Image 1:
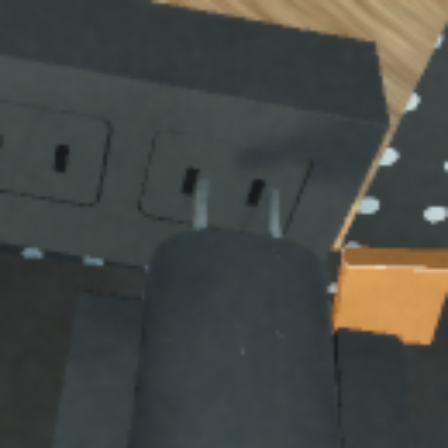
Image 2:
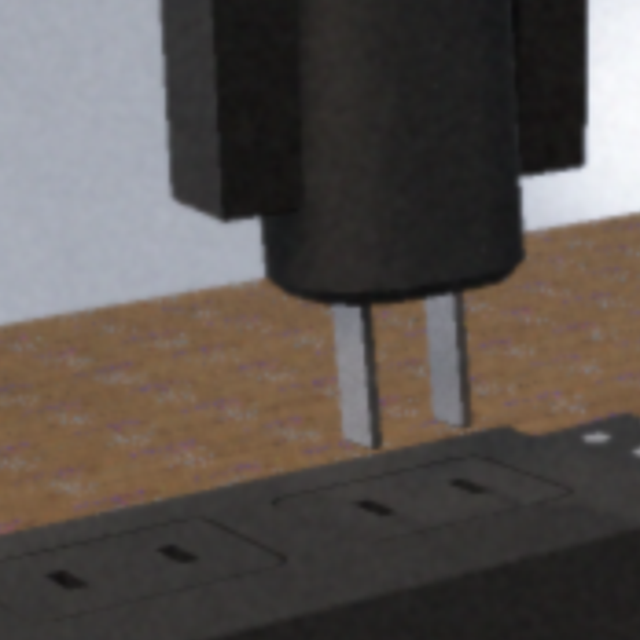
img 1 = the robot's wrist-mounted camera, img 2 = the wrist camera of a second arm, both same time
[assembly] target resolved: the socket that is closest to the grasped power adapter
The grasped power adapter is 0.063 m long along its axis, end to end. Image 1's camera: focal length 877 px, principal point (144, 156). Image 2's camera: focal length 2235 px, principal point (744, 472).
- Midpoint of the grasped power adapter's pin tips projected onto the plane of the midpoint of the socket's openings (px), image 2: (412, 485)
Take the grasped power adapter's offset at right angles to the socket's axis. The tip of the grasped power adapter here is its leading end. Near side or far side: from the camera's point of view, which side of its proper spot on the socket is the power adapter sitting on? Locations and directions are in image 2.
Far side
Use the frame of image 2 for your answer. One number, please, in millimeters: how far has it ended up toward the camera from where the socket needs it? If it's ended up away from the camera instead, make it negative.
-5 mm
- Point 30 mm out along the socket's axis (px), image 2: (403, 248)
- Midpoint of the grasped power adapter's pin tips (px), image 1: (236, 194)
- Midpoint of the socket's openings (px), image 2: (422, 497)
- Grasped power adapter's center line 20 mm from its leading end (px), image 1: (234, 280)
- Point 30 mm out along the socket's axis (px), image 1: (218, 314)
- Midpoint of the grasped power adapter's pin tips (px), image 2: (408, 434)
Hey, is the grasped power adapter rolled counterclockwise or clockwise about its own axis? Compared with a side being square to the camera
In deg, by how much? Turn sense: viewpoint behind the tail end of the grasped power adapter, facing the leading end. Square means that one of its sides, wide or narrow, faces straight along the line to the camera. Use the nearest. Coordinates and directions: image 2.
32° counterclockwise
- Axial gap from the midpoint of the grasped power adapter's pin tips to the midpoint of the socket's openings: 6 mm
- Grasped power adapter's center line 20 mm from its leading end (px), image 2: (396, 271)
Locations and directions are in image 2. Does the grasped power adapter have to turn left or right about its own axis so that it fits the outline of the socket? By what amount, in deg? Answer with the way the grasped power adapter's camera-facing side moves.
3° left
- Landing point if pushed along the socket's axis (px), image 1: (236, 170)
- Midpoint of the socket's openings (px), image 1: (222, 187)
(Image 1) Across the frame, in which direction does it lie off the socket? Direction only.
right
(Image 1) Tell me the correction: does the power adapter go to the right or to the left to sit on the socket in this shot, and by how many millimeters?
To the left, 3 millimeters
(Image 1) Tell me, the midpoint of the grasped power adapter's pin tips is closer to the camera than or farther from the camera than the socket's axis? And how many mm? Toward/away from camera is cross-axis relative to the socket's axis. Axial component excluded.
5 mm closer
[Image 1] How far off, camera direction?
5 mm too close to the camera.
